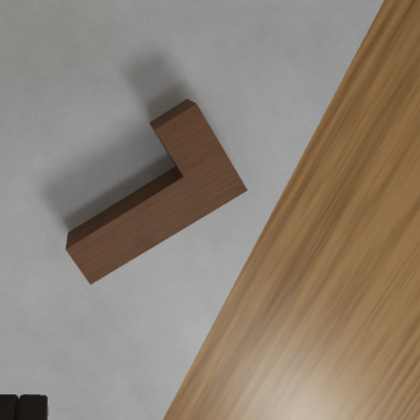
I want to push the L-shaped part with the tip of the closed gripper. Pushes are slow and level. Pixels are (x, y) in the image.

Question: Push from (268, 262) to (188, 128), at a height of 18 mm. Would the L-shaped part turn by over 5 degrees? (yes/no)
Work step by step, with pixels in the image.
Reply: In the image, it goes mostly up.
The center of mass is at (160, 195).
The push's line passes right of the center of mass.
Pushing up, right of the center of mass, turns it counterclockwise.
Answer: yes
